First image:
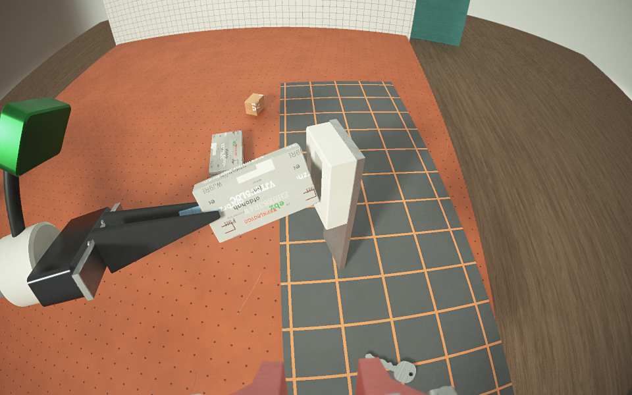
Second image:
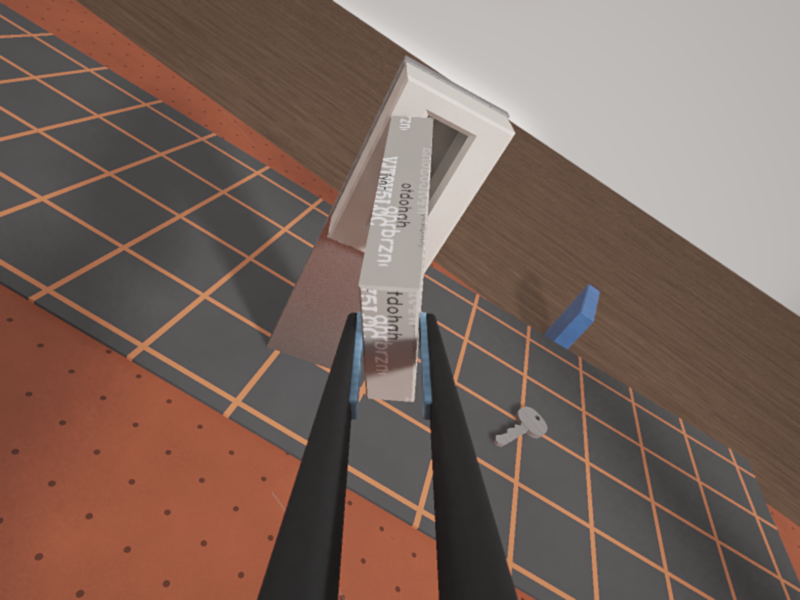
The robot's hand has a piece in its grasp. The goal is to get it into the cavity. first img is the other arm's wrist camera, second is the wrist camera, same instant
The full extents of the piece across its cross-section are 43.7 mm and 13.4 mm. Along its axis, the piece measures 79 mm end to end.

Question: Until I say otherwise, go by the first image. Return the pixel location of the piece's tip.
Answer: (308, 172)
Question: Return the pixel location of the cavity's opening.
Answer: (316, 178)
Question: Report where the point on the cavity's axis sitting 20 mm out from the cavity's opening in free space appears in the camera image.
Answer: (289, 186)
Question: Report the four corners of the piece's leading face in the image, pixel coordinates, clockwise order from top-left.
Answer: (297, 143), (301, 147), (319, 200), (315, 194)
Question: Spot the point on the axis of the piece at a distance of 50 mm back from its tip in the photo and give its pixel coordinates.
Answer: (243, 199)
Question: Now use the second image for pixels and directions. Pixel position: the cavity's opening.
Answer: (416, 184)
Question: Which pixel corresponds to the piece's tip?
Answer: (410, 174)
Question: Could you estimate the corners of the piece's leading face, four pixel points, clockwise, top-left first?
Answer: (393, 116), (431, 118), (425, 224), (393, 222)
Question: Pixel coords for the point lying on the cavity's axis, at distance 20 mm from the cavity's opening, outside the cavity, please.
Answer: (418, 210)
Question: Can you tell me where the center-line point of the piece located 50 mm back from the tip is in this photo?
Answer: (399, 271)
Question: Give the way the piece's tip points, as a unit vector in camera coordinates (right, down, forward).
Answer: [0.08, -0.72, 0.69]
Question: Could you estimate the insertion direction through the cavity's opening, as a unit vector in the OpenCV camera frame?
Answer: [-0.01, -0.60, 0.80]
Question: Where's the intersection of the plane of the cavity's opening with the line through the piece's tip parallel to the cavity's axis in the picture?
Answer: (410, 170)
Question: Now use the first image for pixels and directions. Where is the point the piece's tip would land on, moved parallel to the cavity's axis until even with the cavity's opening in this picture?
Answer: (313, 171)
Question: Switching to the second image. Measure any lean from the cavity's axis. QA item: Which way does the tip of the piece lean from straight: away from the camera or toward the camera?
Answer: The tip leans 8° toward the camera.
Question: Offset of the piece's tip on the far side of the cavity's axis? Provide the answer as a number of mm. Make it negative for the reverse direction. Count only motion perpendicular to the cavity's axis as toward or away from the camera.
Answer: -5.5
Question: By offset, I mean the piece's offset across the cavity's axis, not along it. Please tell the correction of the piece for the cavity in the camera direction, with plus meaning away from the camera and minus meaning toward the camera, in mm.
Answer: +5.5 mm
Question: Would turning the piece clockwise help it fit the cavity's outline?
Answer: Yes.
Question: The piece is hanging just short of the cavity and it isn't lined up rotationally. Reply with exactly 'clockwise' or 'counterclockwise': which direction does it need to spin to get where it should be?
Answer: clockwise
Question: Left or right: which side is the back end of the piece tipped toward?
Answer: Left
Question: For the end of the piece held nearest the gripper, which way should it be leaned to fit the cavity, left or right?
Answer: right
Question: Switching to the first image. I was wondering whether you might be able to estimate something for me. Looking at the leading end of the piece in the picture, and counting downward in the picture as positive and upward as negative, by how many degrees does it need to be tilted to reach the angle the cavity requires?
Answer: +6°
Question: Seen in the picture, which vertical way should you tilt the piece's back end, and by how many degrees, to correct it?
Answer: Up, 6°
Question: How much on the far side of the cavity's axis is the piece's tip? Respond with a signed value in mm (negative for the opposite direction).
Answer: 0.1
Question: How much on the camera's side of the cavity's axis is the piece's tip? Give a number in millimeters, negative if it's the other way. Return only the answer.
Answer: -0.1
